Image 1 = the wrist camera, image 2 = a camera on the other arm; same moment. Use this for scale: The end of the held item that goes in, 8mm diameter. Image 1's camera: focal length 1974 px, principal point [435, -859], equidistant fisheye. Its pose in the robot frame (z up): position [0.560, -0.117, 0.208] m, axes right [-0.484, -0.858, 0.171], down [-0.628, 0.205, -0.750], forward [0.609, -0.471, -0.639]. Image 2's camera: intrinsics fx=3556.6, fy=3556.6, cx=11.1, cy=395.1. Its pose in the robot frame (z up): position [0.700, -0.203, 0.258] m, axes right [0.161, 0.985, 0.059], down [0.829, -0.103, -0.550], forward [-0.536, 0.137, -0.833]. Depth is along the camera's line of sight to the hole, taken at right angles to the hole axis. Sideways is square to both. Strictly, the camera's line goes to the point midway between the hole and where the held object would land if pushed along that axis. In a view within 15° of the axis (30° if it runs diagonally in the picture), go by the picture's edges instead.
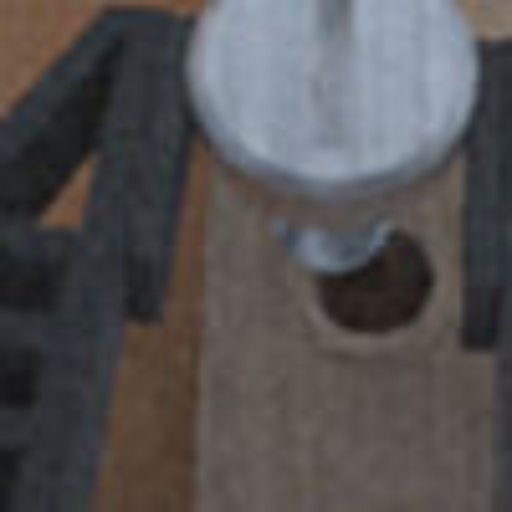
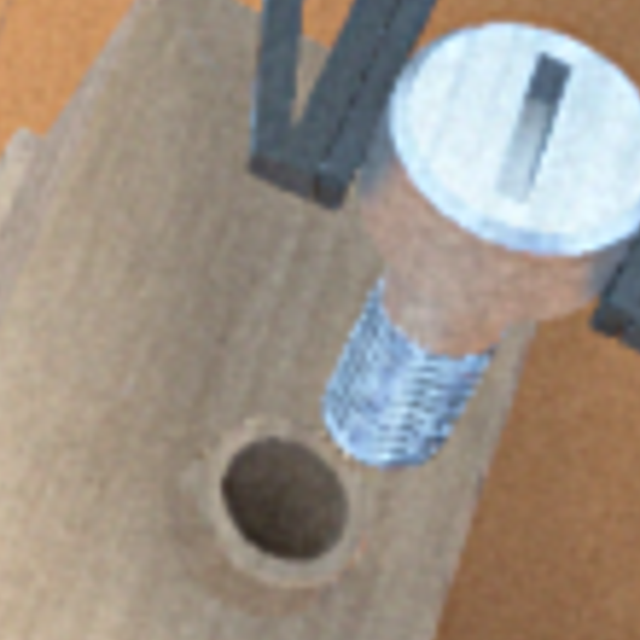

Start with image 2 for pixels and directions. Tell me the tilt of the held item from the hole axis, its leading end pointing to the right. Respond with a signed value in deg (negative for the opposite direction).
9.3
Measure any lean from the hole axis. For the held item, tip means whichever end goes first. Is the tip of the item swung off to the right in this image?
Yes.
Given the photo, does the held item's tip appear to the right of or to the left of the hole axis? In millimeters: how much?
Right, 1.0 mm
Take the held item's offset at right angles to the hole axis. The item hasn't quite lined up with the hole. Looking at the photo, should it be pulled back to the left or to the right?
It should be pulled back to the left.
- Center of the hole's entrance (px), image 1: [373, 280]
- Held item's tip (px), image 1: [330, 217]
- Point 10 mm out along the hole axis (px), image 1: [352, 239]
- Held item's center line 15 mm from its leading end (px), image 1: [331, 147]
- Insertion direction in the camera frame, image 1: [0.11, 0.76, 0.65]
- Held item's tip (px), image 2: [384, 418]
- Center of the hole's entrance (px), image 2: [285, 499]
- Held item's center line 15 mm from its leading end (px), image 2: [455, 279]
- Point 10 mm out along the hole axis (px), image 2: [348, 431]
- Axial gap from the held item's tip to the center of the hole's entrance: 13.7 mm
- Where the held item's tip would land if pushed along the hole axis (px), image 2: [296, 511]
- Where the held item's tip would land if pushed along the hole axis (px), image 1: [360, 274]
